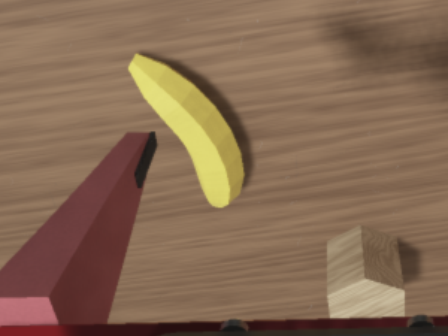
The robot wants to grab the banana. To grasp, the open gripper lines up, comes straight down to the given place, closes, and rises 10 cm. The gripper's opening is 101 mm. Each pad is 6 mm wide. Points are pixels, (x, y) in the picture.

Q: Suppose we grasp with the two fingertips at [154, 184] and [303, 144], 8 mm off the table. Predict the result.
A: It's held firmly, and lifts cleanly.
